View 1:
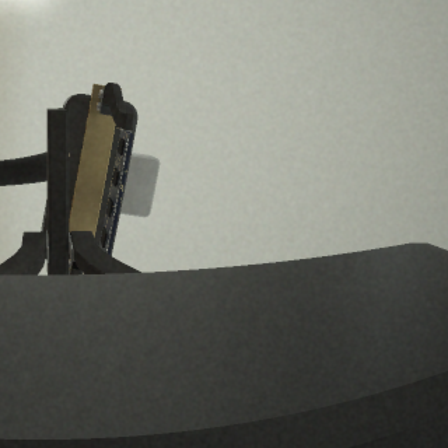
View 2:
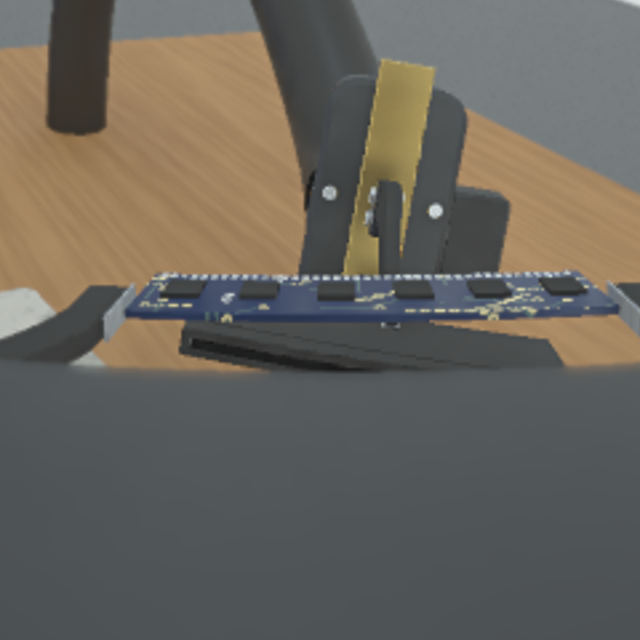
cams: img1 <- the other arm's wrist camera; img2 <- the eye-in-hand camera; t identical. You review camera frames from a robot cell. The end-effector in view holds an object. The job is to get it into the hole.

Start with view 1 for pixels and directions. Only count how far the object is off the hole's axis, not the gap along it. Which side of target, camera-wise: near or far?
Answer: Far.

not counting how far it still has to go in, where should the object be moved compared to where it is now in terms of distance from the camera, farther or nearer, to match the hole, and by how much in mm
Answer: nearer, 15.5 mm

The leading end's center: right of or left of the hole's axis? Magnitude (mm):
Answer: 20.7 mm right

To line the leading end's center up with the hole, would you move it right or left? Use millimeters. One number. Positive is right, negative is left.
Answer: -20.7

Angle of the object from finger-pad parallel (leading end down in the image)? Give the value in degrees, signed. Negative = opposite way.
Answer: 0

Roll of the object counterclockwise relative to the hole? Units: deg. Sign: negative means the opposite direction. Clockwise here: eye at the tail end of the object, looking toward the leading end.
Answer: 10

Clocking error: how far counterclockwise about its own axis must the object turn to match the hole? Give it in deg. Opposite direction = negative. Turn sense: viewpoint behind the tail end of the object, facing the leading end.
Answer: -10
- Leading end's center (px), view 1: (113, 233)
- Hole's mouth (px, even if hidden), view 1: (55, 222)
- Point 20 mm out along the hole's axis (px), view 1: (54, 212)
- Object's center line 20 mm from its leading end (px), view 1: (108, 222)
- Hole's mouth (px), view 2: (383, 377)
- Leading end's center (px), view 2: (368, 279)
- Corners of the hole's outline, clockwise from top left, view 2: (195, 338), (567, 396), (565, 406), (194, 348)
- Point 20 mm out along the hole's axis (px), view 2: (387, 410)
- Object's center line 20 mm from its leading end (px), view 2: (371, 302)
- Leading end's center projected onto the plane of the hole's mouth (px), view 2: (366, 264)
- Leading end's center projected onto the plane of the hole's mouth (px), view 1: (117, 241)
